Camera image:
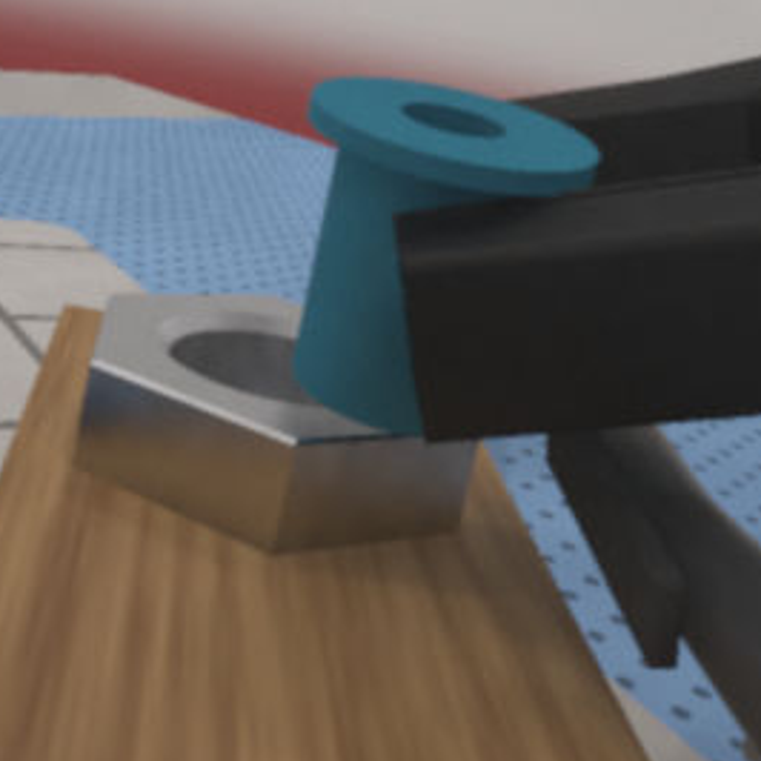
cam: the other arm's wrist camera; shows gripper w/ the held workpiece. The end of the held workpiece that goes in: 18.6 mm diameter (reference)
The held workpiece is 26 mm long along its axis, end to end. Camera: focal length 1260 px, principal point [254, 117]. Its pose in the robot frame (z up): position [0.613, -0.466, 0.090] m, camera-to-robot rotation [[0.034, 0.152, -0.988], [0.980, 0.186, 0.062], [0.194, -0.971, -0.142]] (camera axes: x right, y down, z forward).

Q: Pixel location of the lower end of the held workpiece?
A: [390, 382]
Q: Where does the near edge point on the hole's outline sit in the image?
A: [268, 392]
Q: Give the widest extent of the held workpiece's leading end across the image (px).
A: 205 px
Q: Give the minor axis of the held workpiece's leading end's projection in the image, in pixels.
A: 89 px
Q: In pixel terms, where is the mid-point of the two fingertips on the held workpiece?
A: [393, 259]
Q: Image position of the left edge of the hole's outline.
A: [174, 330]
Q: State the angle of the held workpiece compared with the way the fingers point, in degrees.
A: 71°
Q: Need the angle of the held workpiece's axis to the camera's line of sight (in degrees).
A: 64°
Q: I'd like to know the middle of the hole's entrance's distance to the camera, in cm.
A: 13.0 cm
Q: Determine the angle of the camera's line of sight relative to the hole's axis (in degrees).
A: 72°
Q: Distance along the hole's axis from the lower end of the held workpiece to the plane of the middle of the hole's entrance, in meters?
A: 0.0033 m
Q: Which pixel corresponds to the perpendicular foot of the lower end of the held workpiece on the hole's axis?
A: [288, 324]
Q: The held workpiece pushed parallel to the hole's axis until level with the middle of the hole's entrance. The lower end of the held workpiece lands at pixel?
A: [383, 416]
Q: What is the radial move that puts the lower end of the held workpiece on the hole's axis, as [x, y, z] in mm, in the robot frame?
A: [-12.1, -8.9, 0.0]
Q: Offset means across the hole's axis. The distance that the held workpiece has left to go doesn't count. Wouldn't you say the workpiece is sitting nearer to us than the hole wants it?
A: Yes
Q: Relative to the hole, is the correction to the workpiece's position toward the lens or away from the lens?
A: Away from the lens
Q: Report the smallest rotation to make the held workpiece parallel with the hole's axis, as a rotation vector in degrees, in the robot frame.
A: [-1, -7, 0]
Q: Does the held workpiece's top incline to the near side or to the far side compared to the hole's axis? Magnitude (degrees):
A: Near side, 7°
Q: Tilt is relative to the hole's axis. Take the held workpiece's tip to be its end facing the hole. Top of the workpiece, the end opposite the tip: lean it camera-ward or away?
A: Away
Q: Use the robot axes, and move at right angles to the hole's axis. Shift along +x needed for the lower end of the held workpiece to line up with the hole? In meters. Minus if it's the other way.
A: -0.0121
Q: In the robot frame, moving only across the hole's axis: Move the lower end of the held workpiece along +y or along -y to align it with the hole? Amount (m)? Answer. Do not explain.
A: -y, 0.0089 m
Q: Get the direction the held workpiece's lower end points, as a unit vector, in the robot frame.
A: [-0.13, 0.01, -0.99]
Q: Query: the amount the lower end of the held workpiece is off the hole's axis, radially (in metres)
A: 0.0150 m
